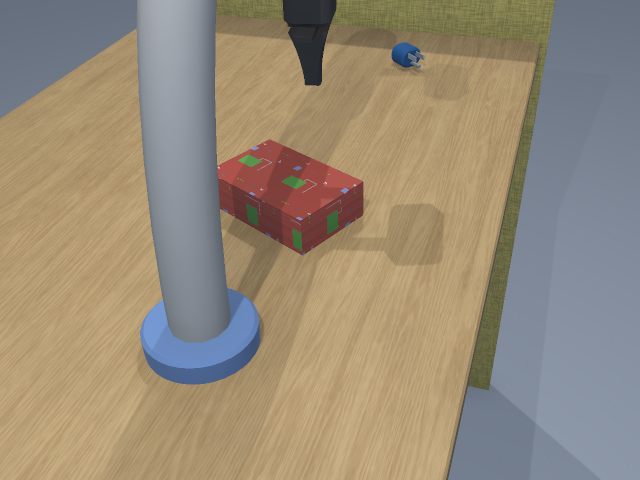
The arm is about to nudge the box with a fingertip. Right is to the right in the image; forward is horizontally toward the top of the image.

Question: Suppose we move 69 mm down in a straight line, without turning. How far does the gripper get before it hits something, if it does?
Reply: All the way
